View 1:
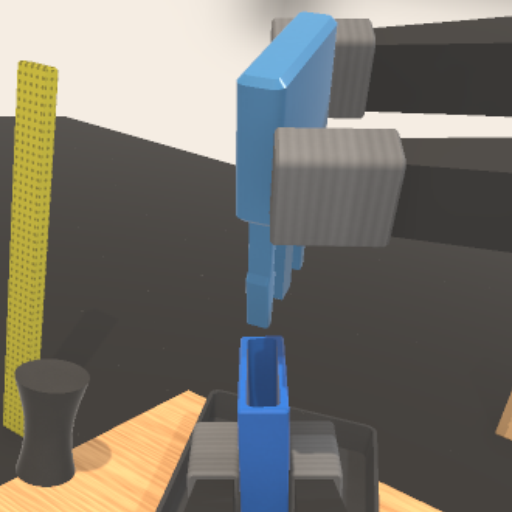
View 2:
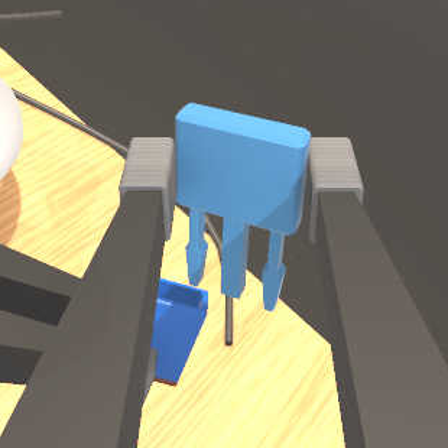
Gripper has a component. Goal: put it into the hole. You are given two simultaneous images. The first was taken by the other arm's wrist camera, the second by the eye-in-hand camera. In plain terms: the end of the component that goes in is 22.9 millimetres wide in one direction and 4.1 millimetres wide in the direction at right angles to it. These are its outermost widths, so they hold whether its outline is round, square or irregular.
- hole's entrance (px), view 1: (262, 369)
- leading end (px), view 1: (275, 292)
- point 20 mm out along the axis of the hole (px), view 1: (260, 259)
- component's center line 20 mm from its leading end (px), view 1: (281, 199)
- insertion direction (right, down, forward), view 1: [0.05, 0.88, 0.48]
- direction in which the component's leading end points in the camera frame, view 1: [0.02, 0.70, 0.71]
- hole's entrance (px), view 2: (154, 287)
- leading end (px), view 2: (232, 292)
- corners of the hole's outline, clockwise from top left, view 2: (106, 265), (203, 292), (202, 308), (102, 281)
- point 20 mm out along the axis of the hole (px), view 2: (178, 221)
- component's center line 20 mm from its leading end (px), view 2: (236, 223)
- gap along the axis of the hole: 7.2 mm
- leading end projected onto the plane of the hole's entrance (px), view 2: (222, 314)
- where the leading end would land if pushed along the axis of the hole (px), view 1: (276, 326)

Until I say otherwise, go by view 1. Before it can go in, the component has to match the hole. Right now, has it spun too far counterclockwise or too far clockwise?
clockwise

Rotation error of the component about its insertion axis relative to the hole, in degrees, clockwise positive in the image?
+21

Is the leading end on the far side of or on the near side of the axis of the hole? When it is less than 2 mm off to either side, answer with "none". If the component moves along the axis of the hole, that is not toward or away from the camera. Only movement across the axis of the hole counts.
far side

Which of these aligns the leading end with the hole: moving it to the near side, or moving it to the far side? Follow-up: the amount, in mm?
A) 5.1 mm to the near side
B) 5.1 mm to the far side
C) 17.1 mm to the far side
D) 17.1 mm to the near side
D

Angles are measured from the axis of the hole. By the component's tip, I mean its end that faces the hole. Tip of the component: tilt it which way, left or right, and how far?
3° to the right

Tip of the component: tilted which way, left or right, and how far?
3° to the left

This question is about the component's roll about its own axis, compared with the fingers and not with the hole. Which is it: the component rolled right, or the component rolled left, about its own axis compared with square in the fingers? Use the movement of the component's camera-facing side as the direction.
left

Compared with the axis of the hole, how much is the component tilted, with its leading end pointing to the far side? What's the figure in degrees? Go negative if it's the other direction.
16

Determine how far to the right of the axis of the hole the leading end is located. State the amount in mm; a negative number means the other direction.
2.5

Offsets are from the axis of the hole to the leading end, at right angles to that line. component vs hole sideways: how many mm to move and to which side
2.5 mm, left
